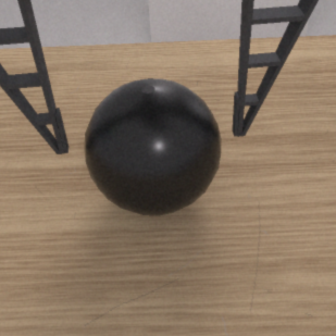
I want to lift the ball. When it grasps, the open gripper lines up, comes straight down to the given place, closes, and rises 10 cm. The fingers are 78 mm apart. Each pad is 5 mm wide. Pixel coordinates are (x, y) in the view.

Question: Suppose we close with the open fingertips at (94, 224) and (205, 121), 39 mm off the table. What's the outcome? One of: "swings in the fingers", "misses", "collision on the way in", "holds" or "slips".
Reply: collision on the way in
